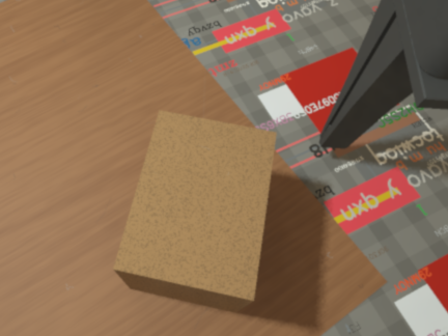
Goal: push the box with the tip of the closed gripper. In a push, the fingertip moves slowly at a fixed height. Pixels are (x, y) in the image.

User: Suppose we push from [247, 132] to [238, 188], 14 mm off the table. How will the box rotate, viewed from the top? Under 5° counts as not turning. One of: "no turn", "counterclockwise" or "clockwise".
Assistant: clockwise
